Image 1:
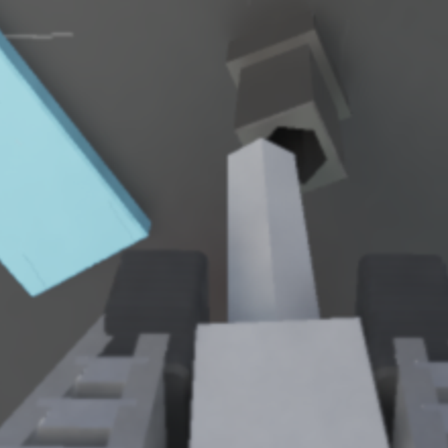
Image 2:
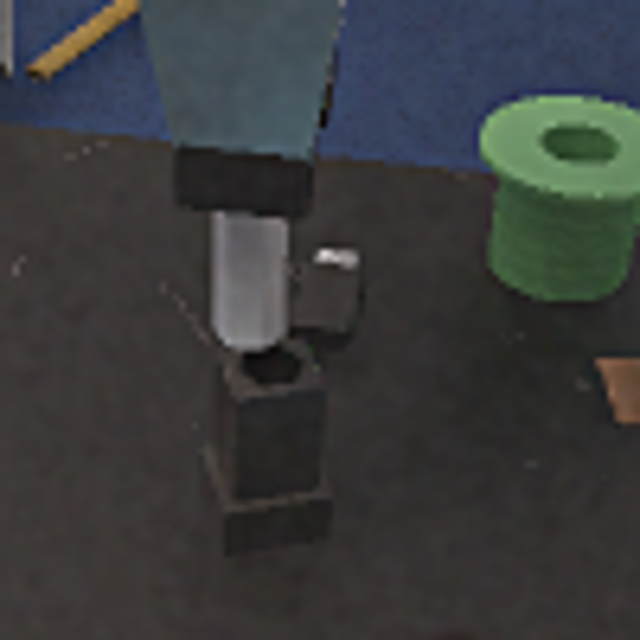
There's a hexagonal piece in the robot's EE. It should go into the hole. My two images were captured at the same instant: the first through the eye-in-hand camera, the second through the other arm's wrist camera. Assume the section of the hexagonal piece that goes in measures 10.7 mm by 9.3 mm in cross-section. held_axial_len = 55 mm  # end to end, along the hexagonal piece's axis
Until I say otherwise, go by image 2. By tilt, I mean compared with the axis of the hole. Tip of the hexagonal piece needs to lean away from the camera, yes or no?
Yes

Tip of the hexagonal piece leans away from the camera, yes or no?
No

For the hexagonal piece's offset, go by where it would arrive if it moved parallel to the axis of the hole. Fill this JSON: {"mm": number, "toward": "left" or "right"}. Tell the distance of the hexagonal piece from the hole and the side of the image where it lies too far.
{"mm": 4, "toward": "left"}

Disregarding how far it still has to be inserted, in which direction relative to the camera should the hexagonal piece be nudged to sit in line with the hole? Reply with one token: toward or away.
away

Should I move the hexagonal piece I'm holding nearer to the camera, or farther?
I should move it farther.

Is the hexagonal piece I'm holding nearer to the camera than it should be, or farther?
It's nearer than it should be.

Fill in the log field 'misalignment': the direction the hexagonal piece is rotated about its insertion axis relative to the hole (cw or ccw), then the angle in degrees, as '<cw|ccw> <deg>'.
cw 23.3

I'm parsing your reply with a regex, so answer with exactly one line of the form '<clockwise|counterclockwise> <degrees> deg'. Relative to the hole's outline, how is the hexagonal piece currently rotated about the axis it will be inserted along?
clockwise 23.3 deg
